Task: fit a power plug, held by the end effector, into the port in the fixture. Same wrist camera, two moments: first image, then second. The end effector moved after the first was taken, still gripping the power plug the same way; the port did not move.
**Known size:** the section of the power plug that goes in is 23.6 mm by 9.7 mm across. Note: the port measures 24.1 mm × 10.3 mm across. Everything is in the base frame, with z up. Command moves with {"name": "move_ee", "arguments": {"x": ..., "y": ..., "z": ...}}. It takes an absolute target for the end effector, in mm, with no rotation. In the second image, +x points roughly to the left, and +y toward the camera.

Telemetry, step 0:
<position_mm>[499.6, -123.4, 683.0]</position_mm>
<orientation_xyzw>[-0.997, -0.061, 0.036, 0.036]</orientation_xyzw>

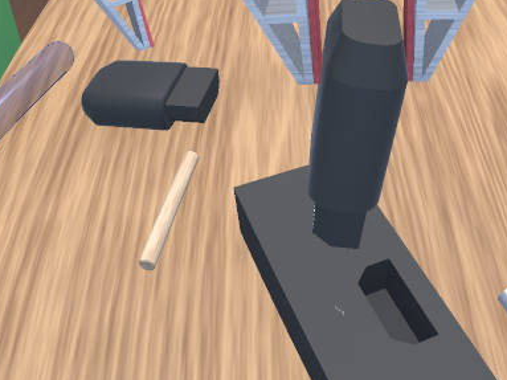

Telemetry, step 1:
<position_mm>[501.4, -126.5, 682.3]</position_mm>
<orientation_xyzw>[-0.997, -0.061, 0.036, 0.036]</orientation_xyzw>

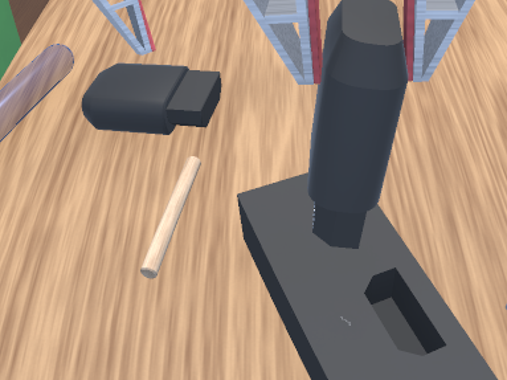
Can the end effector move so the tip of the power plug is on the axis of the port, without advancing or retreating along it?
{"name": "move_ee", "arguments": {"x": 484.3, "y": -112.1, "z": 682.3}}
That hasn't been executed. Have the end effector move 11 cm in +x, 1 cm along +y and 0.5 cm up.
{"name": "move_ee", "arguments": {"x": 611.4, "y": -116.5, "z": 687.3}}
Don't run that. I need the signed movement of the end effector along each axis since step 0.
[1.8, -3.1, -0.7]
